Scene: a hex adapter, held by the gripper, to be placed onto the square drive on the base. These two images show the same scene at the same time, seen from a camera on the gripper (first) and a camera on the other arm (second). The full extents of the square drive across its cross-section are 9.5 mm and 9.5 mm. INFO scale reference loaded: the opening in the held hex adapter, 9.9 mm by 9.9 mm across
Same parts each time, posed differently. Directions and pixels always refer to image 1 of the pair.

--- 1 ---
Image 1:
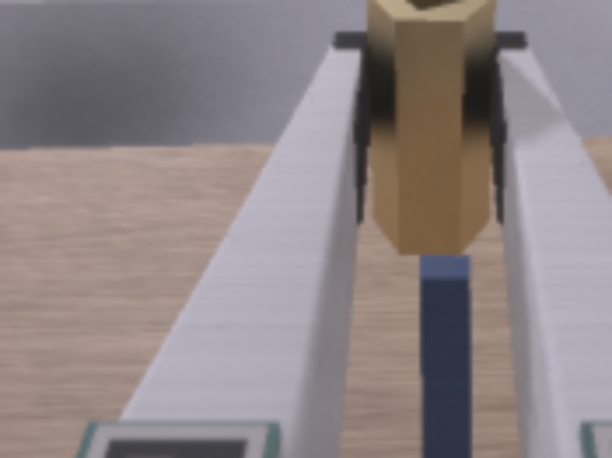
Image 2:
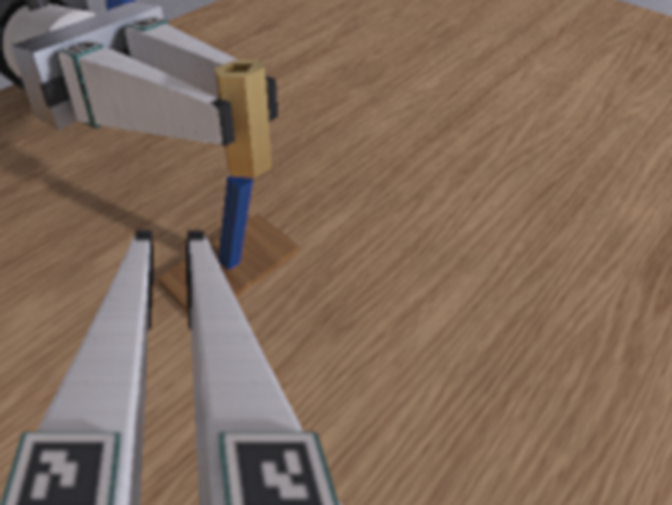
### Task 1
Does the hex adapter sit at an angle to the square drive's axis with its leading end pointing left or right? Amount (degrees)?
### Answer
left, 1 degree
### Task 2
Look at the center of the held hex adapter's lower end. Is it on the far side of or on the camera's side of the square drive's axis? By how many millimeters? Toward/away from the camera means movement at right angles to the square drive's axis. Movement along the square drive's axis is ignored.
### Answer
far side, 2.2 mm
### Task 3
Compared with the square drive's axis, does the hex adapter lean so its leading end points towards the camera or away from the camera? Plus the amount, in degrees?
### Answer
away, 15 degrees
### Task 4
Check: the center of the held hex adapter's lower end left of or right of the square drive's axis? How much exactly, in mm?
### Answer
left, 2.6 mm

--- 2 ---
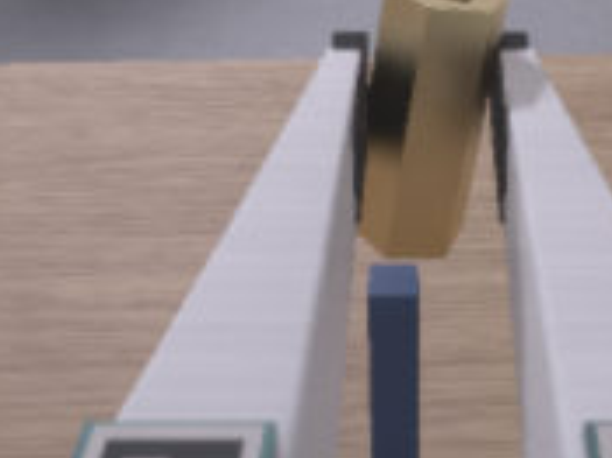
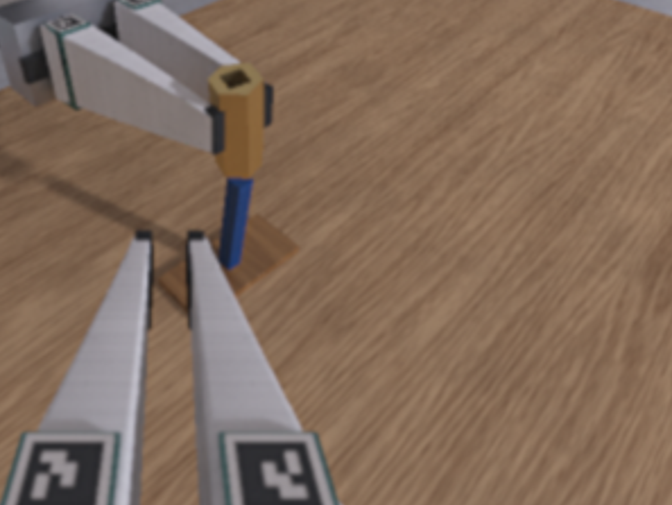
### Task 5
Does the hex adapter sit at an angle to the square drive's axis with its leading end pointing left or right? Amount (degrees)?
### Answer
left, 9 degrees
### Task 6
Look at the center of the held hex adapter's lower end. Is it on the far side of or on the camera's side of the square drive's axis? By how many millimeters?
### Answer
0.0 mm
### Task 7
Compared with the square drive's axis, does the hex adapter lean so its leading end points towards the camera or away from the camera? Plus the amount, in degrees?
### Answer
away, 1 degree
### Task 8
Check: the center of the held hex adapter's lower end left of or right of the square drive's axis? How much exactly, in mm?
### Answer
right, 2.4 mm
